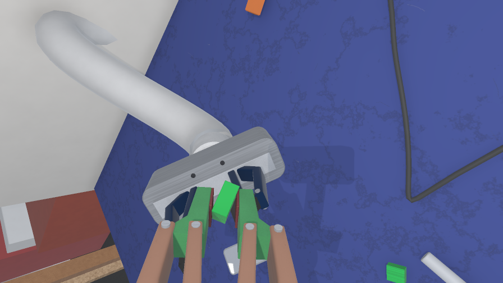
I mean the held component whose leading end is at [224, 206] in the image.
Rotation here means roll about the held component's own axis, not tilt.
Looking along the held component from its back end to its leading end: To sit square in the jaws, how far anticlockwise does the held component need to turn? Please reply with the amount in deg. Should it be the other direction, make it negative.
19.6

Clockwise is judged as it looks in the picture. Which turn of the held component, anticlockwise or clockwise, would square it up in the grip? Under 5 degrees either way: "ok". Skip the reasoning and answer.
Anticlockwise

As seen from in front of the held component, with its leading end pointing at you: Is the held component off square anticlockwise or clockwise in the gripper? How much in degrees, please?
19.6 degrees anticlockwise

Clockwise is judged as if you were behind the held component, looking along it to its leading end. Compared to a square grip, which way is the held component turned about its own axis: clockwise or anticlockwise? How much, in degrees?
19.6 degrees clockwise
